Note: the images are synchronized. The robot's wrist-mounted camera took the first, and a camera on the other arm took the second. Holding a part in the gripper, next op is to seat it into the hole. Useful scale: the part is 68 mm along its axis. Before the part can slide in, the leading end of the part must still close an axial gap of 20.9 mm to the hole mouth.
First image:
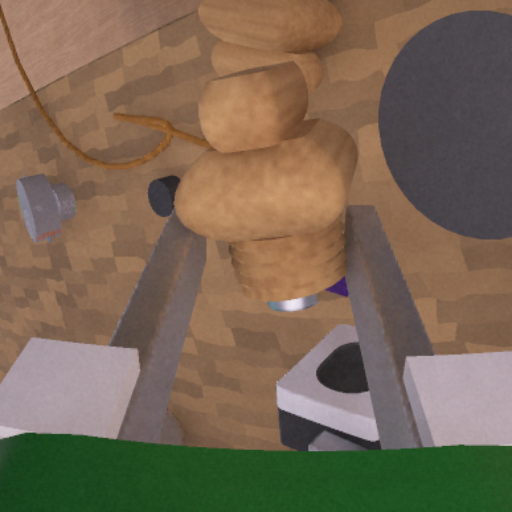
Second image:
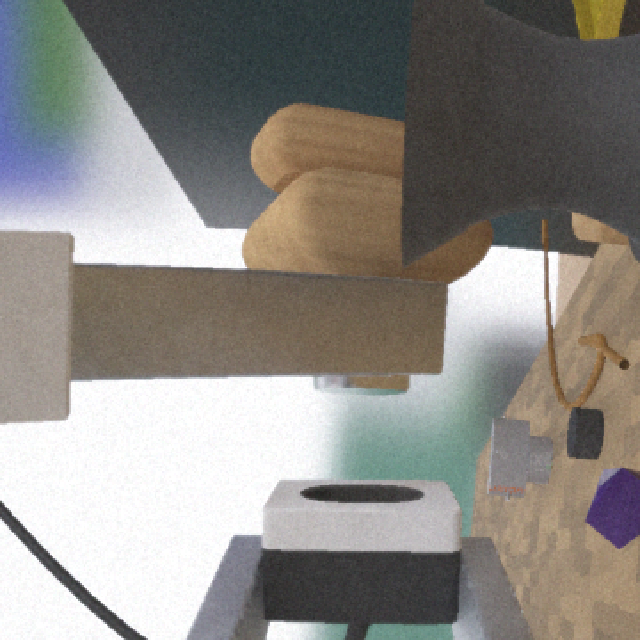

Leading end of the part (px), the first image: (297, 294)
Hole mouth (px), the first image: (356, 366)
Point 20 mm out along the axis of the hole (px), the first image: (356, 311)
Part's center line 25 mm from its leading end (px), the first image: (282, 217)
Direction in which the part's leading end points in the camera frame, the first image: [0.18, 0.97, 0.14]
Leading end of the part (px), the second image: (360, 391)
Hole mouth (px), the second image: (362, 493)
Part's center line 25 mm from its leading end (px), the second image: (361, 289)
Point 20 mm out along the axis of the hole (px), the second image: (363, 401)
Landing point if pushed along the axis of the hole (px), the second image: (359, 477)
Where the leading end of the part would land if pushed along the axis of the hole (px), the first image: (300, 350)

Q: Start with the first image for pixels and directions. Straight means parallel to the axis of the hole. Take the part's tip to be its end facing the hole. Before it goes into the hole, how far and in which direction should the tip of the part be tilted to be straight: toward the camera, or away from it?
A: 5° away from the camera

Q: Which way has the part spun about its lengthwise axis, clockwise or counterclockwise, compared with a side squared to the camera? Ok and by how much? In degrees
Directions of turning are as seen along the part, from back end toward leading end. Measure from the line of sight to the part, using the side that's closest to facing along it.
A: Clockwise, 14°

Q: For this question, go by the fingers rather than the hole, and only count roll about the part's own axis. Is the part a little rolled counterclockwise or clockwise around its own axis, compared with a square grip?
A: Clockwise

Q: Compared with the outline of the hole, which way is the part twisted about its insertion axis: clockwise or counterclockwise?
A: It's twisted counterclockwise.

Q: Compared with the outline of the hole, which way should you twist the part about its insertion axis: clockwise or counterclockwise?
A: Twist it clockwise.

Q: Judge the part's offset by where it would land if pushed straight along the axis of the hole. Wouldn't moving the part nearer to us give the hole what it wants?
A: Yes

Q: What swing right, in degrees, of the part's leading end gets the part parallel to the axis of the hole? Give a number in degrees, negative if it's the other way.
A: -8

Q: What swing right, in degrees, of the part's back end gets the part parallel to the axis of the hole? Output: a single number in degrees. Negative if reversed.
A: 8
